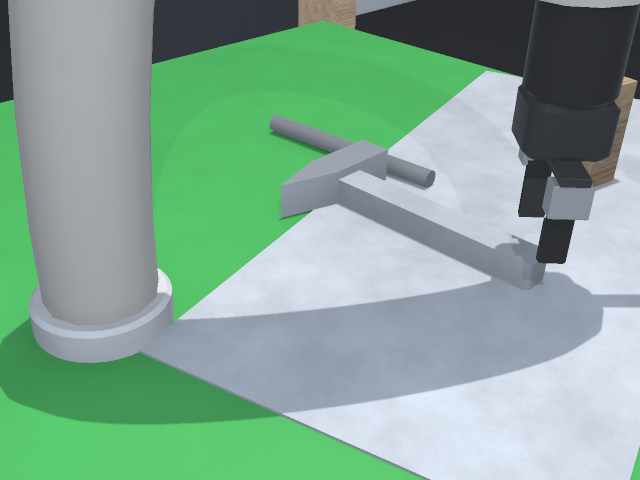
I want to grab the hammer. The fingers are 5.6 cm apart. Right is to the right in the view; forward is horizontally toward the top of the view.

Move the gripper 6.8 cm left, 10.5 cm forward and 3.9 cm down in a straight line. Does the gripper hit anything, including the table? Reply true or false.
true
